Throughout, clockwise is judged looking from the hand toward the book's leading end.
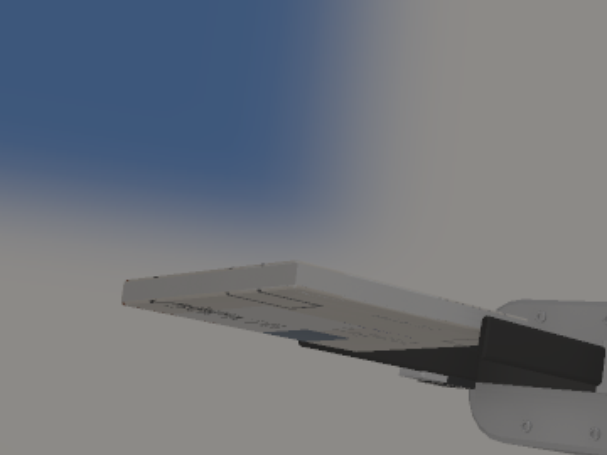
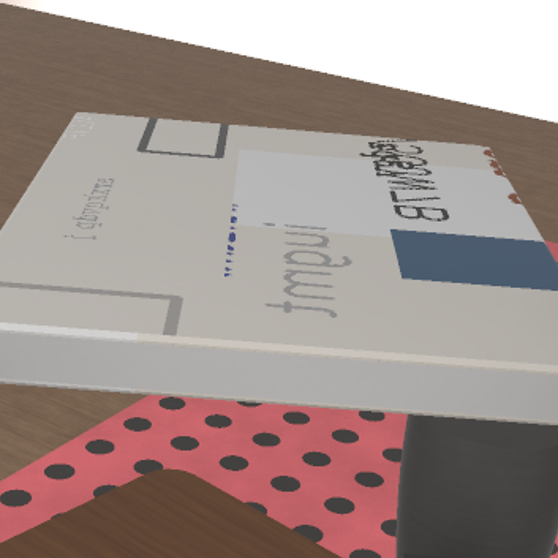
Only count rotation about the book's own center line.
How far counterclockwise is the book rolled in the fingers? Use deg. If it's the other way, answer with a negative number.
-5

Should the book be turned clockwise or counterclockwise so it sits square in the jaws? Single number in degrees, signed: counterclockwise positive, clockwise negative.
5
